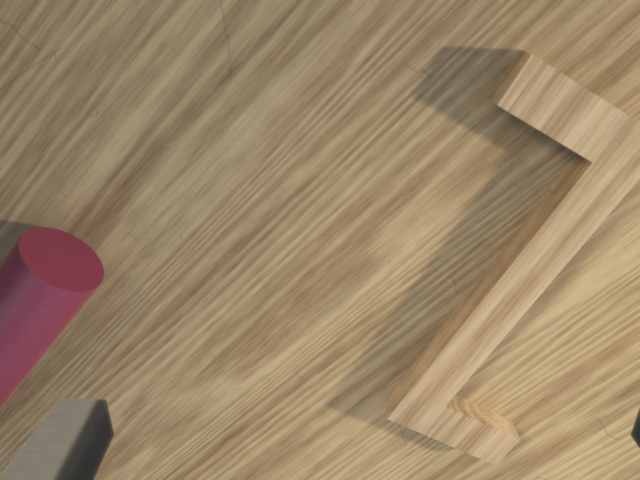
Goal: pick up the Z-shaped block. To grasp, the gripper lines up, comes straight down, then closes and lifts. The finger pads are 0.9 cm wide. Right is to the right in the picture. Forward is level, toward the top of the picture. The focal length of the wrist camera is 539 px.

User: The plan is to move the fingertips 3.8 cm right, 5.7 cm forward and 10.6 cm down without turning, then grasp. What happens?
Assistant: A finger catches its edge, and pushes it aside.

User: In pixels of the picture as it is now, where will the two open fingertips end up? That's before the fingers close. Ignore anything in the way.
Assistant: (309, 51) and (626, 50)
